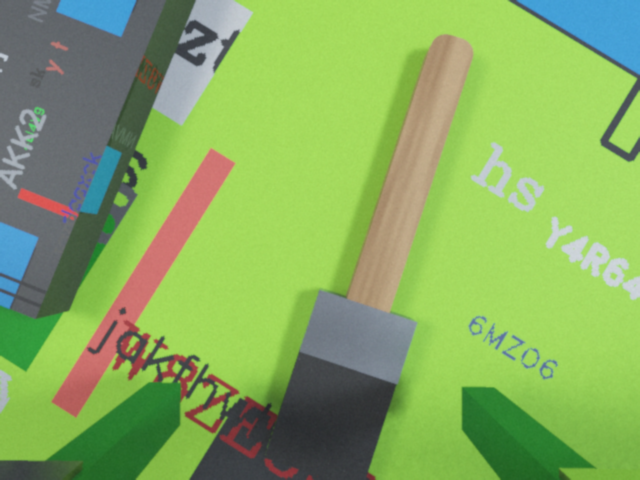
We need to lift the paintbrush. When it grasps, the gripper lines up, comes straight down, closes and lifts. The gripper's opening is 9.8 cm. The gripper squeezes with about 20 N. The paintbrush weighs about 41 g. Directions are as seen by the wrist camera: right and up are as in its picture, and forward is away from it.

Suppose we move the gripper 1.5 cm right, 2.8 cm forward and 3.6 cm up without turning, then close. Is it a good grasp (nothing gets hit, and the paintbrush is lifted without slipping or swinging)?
Yes.
